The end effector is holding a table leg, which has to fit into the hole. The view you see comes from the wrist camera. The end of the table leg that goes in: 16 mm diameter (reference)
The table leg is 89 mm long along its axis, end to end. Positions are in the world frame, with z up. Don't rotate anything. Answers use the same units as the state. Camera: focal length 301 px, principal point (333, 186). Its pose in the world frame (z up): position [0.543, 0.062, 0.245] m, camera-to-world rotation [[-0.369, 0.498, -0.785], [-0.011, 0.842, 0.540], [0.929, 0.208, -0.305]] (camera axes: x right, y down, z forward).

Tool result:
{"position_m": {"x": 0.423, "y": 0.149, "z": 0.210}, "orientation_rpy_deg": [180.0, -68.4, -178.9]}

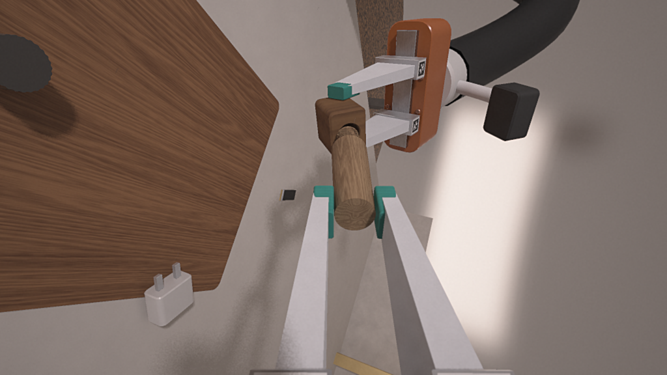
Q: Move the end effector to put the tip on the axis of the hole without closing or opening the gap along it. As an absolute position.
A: {"x": 0.421, "y": 0.150, "z": 0.212}
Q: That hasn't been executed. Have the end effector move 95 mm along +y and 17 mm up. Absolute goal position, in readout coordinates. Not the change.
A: {"x": 0.423, "y": 0.244, "z": 0.227}
